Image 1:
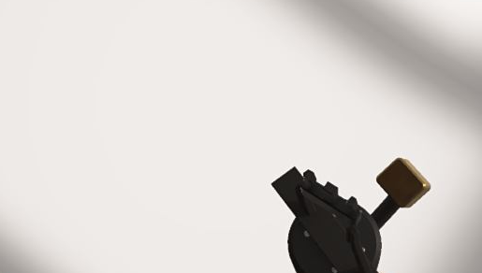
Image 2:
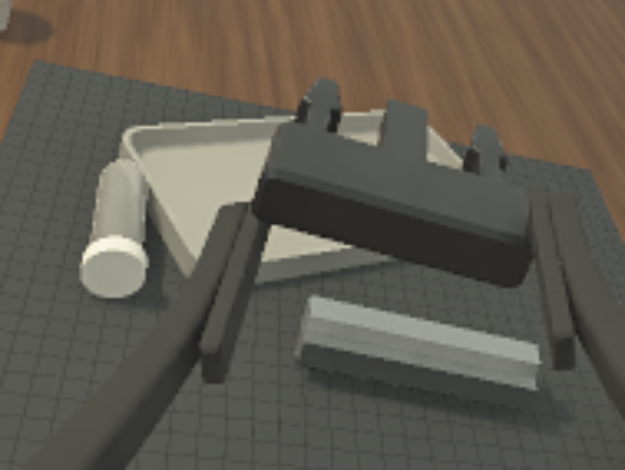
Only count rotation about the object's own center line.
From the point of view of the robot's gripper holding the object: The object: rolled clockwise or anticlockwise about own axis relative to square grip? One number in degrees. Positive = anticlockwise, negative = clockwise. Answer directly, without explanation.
-20
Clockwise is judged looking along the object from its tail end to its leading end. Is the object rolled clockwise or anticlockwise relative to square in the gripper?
clockwise
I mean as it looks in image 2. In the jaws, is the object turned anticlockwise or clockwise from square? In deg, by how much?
20 degrees clockwise
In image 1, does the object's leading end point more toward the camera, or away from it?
toward
